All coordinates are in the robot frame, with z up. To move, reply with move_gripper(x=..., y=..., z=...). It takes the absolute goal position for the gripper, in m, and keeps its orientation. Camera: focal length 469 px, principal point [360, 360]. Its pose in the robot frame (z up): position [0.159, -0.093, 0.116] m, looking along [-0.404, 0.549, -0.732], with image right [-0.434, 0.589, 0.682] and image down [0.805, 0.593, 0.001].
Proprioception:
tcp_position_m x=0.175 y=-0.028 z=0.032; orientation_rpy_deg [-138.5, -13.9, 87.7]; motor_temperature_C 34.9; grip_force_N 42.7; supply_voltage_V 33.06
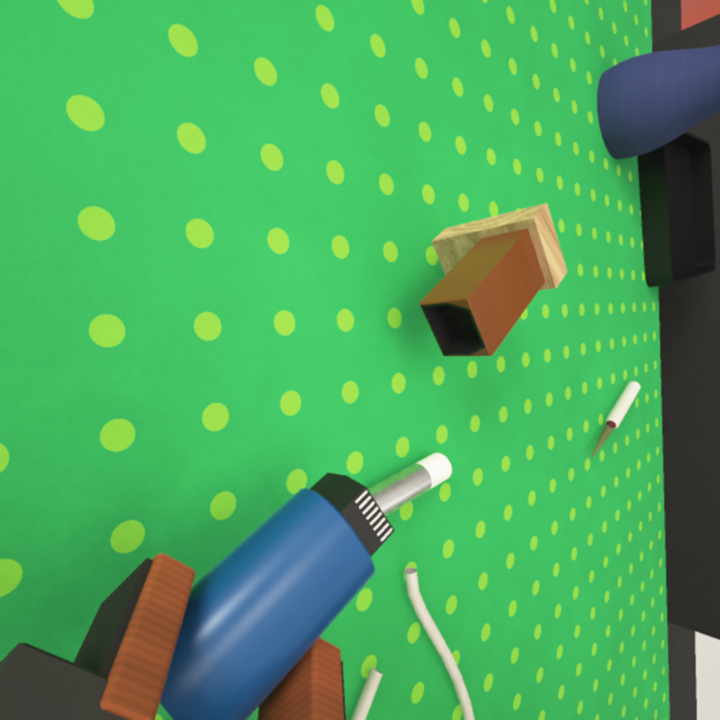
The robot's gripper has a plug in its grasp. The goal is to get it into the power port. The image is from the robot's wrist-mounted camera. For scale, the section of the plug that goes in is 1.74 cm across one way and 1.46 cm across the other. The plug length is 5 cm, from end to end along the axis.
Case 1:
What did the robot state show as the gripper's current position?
x=0.175 y=-0.028 z=0.032

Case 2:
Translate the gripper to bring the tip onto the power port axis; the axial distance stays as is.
move_gripper(x=0.173, y=-0.034, z=0.024)

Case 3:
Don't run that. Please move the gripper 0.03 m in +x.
move_gripper(x=0.205, y=-0.028, z=0.032)
